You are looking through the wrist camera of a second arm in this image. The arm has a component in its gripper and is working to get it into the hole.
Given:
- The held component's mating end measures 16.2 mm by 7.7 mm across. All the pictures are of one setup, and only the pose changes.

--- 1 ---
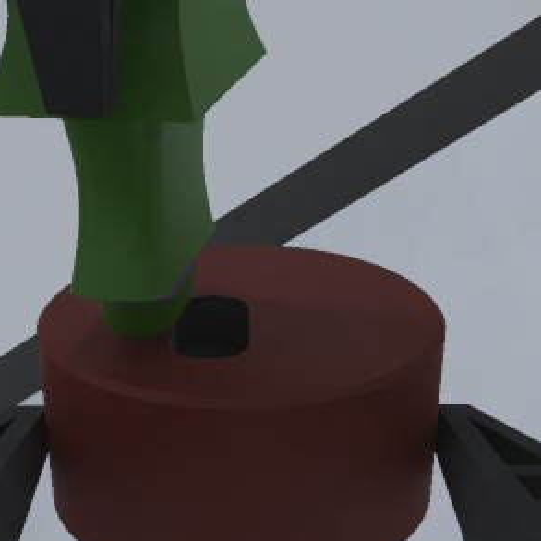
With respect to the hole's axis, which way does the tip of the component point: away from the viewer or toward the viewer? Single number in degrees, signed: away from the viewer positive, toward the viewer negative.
-2

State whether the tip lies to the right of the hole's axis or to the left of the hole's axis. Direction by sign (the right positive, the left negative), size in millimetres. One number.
-6.3

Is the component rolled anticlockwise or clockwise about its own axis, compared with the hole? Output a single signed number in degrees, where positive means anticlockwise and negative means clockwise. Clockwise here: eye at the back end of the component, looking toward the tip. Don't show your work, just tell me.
-10

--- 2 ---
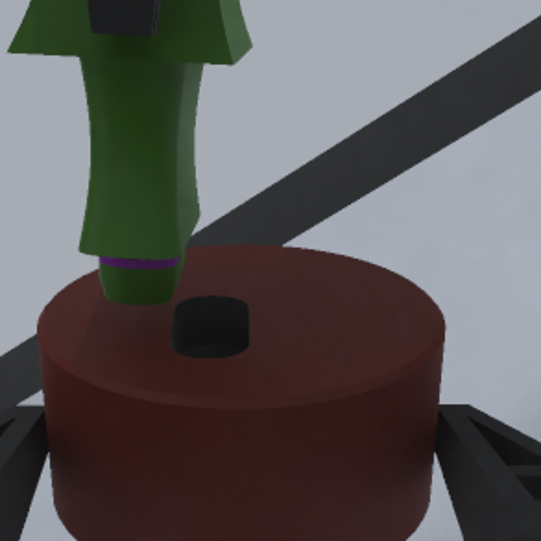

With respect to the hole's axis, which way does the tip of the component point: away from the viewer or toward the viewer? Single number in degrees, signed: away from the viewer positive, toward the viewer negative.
-8

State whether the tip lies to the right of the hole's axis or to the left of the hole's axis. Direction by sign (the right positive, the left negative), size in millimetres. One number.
-6.9

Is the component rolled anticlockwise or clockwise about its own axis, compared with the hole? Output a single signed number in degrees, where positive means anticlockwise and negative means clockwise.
-3
